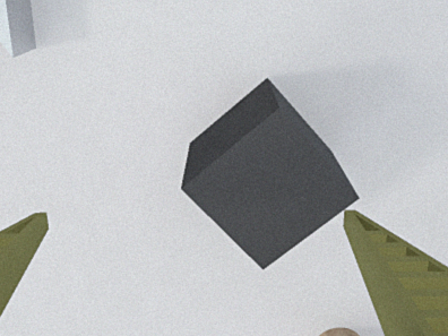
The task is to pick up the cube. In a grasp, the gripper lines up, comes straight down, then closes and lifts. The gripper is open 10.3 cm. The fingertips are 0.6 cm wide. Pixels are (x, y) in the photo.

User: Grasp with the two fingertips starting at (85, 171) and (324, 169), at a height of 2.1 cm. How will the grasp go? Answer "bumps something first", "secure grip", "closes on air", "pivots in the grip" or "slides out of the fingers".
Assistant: bumps something first
